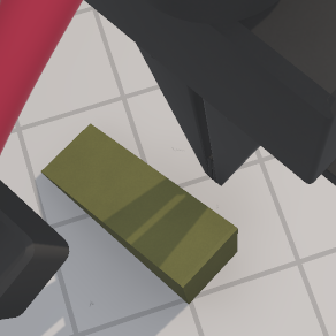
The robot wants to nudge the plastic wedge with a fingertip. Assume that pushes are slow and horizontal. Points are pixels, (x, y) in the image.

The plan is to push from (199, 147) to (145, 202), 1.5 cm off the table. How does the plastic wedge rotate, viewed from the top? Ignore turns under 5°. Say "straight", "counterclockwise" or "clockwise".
counterclockwise
